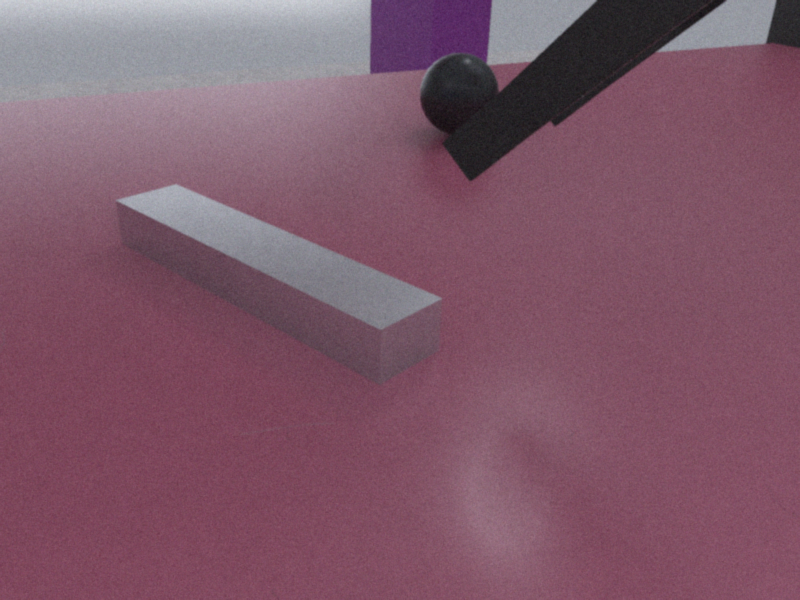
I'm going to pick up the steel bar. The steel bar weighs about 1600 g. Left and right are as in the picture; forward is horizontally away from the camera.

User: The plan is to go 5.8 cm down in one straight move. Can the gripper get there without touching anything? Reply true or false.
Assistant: true
